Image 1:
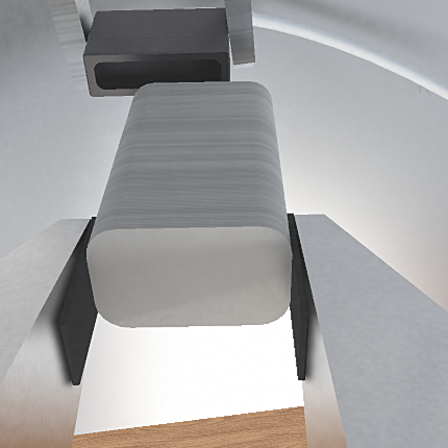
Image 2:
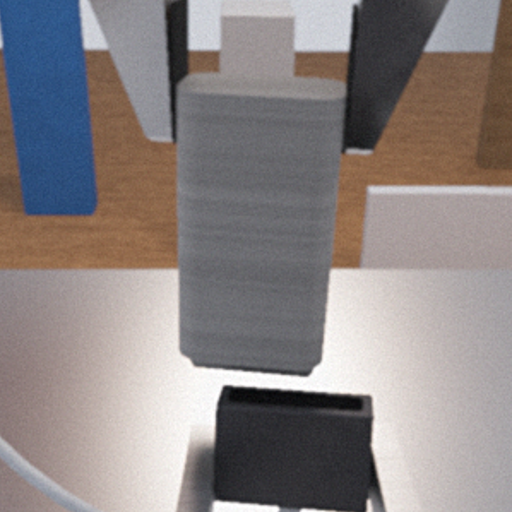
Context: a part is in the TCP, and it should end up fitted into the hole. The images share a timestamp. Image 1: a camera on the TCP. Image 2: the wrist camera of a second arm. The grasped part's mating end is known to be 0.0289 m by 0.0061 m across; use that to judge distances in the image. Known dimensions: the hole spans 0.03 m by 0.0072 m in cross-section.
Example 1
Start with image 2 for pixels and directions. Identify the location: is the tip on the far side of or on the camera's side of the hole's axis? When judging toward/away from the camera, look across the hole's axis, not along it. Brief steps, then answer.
Image 2: tip at [252, 366], hole at [295, 399]
Image 1: tip at [204, 111], hole at [158, 74]
Let g be the gap along the axis, d the offset away from image 2's camera, and s the offset to the right in image 2
s ≈ -10.0 mm
In image 2 it looks 6.9 mm out along the axis: 0.89 g + 0.46 d + 0.02 s = 6.9
In image 1 it looks 7.2 mm out along the axis: 0.49 g + 0.84 d + 0.23 s = 7.2
Solving: g = 3.1 mm, d = 9.5 mm
=> Far side

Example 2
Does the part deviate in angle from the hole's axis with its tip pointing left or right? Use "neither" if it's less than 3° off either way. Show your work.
Tip at [252, 366]
50 mm back along its center line: [260, 158]
If it were straight, that would be at [257, 151]
The difference has a component of 3.8 px right
At about 4.78 px/mm, that's 3.8 / 4.78 = 0.8 mm
Its back end leans asin(0.8 / 50) = 1° that way, so its tip points left
=> neither

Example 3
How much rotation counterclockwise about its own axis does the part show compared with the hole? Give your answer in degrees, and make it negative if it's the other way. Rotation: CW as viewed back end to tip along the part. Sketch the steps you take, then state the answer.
Across its tip, its midline runs from [193, 361] to [311, 372]
Matched to the hole, that would run from [193, 361] to [311, 372]
So it's rolled about 0°
=> 0

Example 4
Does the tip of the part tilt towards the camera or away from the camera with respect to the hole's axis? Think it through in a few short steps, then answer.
If it were straight, the part would be seen about 65° from end-on
It's seen about 58° from end-on
Its back end leans 65 - 58 = 7° towards the camera, so its tip points away from the camera
=> Away

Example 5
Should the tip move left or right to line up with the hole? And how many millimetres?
Right, 10.0 mm

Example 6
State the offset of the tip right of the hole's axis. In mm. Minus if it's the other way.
-10.0
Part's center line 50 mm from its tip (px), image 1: [195, 227]
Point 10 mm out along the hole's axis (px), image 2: [296, 357]
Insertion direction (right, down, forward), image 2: [-0.02, 0.96, 0.27]
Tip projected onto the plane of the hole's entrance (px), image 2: [251, 378]
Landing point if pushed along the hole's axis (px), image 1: [204, 105]

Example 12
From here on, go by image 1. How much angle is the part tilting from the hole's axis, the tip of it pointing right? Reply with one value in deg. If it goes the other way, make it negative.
2
